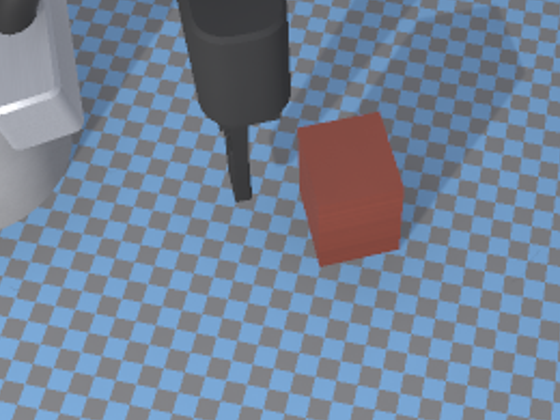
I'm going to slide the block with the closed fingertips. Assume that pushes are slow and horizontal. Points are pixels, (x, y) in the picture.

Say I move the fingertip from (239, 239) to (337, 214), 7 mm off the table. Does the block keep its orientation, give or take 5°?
Yes
